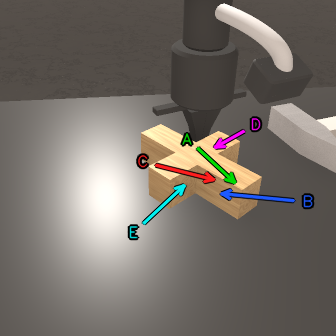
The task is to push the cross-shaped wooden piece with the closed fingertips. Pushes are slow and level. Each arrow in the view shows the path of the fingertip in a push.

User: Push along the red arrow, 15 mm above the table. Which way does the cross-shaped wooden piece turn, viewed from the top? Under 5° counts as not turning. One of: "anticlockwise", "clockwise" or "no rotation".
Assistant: anticlockwise
